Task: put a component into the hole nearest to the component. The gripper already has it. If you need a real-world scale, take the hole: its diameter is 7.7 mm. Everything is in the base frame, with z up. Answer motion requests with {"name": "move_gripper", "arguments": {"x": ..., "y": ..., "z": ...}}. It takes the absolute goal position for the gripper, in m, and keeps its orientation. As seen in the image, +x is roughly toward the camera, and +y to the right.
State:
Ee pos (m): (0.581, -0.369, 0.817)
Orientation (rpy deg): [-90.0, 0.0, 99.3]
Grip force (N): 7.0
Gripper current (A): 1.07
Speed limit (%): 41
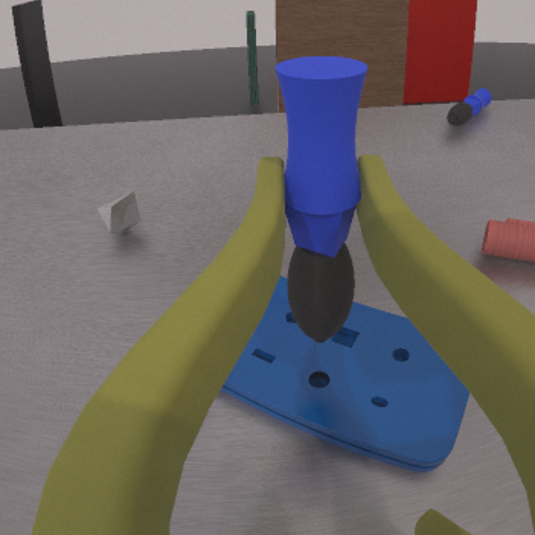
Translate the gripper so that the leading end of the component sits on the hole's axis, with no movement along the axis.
{"name": "move_gripper", "arguments": {"x": 0.583, "y": -0.369, "z": 0.817}}
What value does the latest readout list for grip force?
7.0 N
